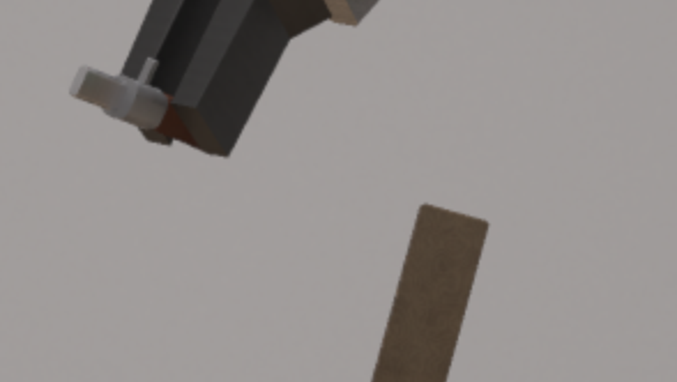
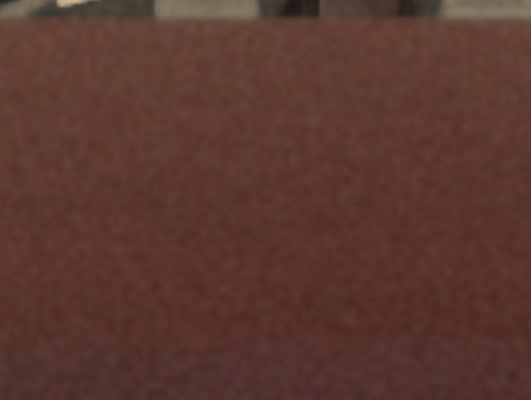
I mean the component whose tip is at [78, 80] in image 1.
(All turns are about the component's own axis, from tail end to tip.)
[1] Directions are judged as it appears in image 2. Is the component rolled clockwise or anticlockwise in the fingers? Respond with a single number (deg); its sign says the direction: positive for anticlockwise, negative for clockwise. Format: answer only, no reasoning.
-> 13
